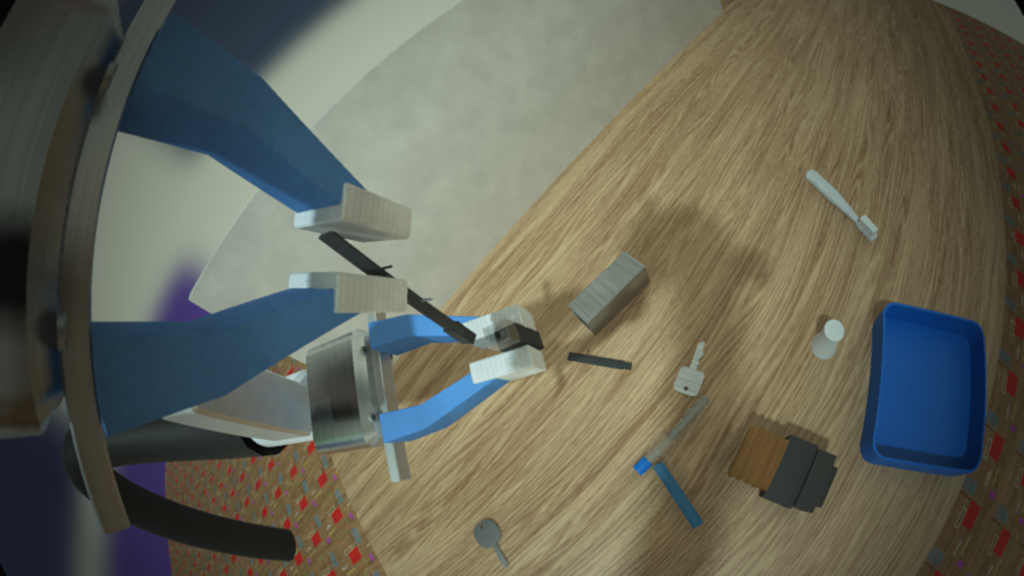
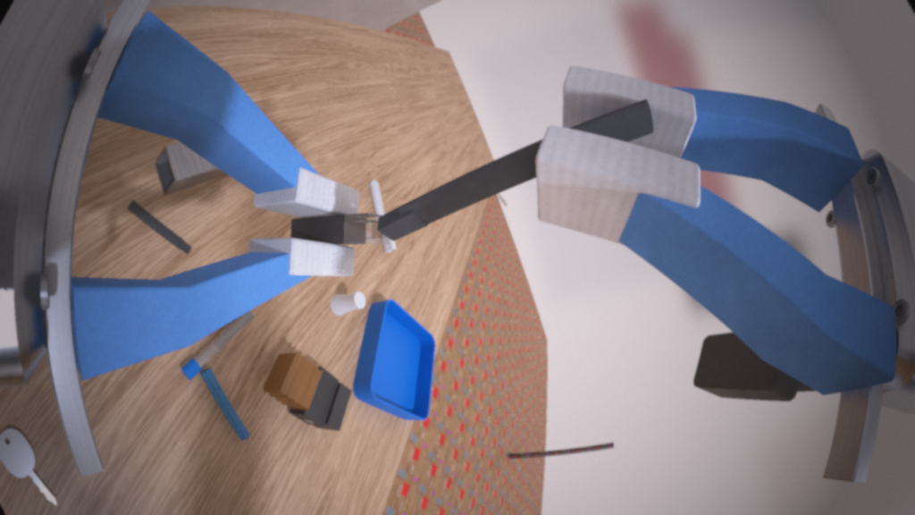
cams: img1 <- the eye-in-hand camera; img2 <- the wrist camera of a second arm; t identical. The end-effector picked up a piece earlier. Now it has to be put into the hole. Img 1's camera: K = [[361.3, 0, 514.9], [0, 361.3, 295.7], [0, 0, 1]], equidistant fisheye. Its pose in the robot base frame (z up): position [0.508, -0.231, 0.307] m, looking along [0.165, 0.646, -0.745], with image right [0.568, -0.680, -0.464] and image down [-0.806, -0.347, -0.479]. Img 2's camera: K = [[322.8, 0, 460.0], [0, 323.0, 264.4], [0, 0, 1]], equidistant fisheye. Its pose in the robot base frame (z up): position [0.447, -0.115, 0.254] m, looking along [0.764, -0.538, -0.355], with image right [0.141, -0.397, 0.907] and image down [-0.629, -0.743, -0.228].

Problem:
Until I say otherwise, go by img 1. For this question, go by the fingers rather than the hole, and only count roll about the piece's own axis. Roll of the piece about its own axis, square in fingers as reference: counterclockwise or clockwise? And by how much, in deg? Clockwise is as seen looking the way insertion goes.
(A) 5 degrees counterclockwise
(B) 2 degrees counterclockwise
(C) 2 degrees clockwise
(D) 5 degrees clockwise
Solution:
A

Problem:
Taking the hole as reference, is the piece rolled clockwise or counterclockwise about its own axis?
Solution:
Clockwise

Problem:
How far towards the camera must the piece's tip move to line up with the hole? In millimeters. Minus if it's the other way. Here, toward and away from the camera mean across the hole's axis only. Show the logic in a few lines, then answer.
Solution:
Img 1: leading end at (469, 339), hole at (495, 333)
Img 2: leading end at (385, 229), hole at (379, 229)
Let g be the gap along the axis, d the offset away from img 1's camera, and s the offset downward in img 1
s ≈ 4.7 mm
In img 1 it looks 8.3 mm out along the axis: 0.51 g + 0.86 d - 0.03 s = 8.3
In img 2 it looks 1.6 mm out along the axis: 0.79 g - 0.47 d - 0.4 s = 1.6
Solving: g = 7.6 mm, d = 5.3 mm
So: +5.3

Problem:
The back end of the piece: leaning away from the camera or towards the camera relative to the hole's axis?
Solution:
Away

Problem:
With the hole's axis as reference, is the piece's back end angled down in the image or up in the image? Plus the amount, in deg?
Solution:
Up, 15 degrees

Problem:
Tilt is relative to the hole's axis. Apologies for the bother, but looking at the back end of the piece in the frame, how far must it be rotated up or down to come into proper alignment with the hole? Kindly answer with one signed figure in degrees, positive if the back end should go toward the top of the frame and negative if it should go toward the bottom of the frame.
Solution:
-15°
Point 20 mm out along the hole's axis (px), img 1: (465, 323)
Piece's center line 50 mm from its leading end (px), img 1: (359, 260)
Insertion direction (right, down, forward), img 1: [0.44, 0.24, 0.87]
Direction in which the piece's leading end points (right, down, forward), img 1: [0.55, 0.51, 0.66]
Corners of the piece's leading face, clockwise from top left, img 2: (378, 217), (393, 228), (393, 241), (376, 230)
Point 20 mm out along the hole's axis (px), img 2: (445, 228)
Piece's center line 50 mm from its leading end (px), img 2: (589, 138)
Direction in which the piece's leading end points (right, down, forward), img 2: [-0.85, 0.31, 0.42]
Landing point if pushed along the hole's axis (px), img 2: (362, 230)
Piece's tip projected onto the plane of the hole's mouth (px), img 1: (480, 342)
